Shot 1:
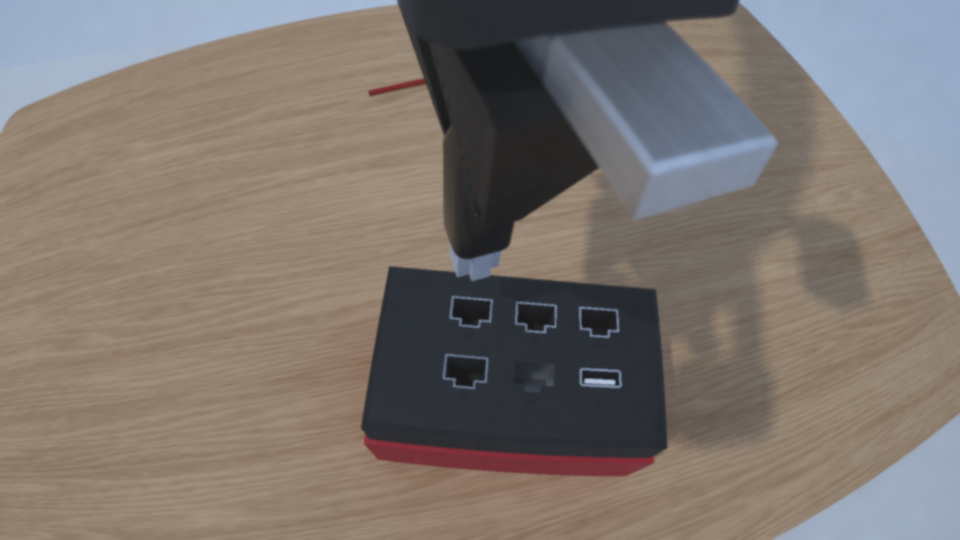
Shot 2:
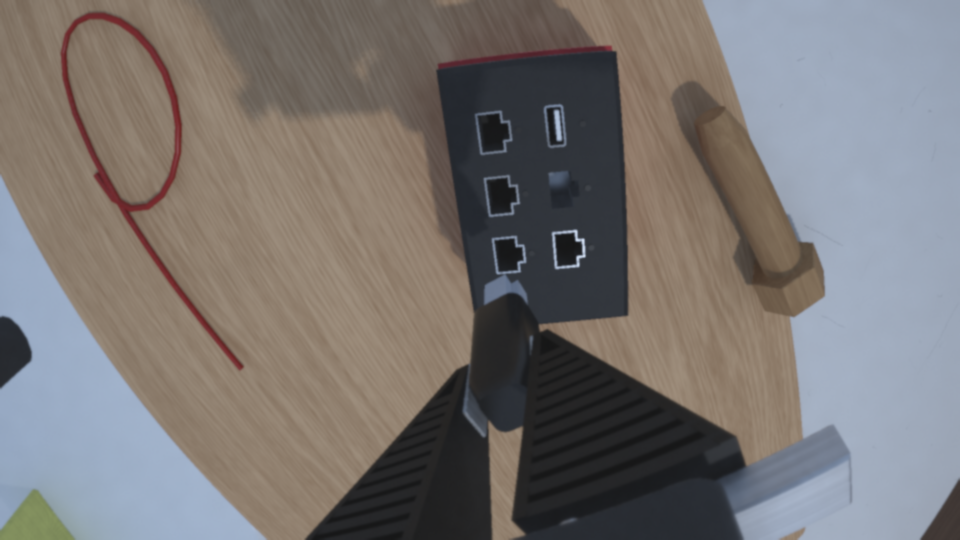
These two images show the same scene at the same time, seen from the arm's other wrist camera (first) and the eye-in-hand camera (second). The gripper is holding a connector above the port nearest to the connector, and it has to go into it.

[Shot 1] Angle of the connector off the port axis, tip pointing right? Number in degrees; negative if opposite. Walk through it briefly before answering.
Tip at (474, 261)
10 mm back along its center line: (475, 242)
If it were straight, that would be at (475, 240)
The difference has a component of 0.6 px right
At about 3.97 px/mm, that's 0.6 / 3.97 = 0.2 mm
Its rear end leans asin(0.2 / 10) = 1° that way, so its tip points left
Answer: -1
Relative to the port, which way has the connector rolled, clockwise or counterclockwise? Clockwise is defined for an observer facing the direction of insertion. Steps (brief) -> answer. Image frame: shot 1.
Across its tip, its midline runs from (453, 267) to (494, 256)
Matched to the port, that would run from (452, 259) to (495, 263)
So it's rolled about 23° counterclockwise
Answer: Counterclockwise
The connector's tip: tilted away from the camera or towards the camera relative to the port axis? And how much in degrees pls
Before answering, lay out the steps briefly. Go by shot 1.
If it were straight, the connector would be seen about 32° from end-on
It's seen about 29° from end-on
Its rear end leans 32 - 29 = 3° towards the camera, so its tip points away from the camera
Answer: 3° away
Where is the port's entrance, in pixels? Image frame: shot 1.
(471, 309)
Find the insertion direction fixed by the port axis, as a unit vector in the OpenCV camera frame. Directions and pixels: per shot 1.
[-0.04, 0.51, 0.86]
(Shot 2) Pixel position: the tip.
(505, 295)
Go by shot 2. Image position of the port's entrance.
(506, 255)
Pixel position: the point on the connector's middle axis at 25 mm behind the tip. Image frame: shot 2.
(507, 341)
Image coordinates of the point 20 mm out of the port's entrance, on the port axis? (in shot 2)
(505, 281)
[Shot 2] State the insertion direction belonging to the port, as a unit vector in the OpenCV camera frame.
[0.07, -0.42, 0.91]
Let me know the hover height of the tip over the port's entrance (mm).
29.2
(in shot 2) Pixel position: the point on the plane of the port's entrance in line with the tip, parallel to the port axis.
(507, 255)
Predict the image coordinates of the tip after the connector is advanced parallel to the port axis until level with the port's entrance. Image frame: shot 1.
(471, 309)
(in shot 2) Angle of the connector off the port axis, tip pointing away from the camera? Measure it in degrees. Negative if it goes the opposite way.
1
